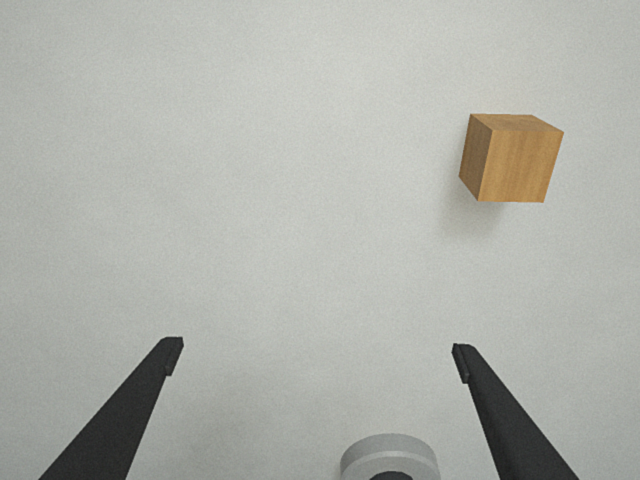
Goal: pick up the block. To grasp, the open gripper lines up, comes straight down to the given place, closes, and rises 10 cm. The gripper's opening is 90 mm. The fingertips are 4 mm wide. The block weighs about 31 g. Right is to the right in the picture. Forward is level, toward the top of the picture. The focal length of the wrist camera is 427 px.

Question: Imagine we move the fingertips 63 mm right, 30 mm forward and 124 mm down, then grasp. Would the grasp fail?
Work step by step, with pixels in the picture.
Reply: Open fingertips: (354, 146) and (516, 150)
Their height above the table: 16 mm
Way in: a finger hits the block at (533, 160).
Answer: Yes.

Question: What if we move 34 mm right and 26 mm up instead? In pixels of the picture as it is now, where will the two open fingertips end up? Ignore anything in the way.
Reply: (276, 406) and (597, 414)

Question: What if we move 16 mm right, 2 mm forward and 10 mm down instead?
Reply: (236, 318) and (490, 324)
